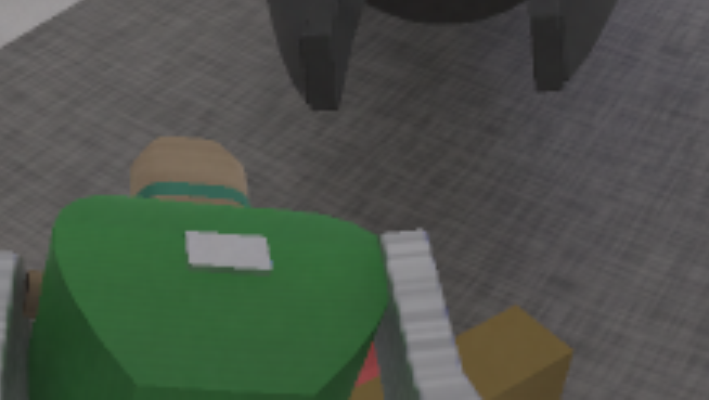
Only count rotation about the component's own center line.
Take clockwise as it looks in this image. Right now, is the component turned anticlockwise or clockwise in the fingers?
Clockwise
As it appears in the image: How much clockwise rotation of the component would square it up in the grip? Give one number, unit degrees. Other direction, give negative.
-13
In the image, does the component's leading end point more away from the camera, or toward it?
Away
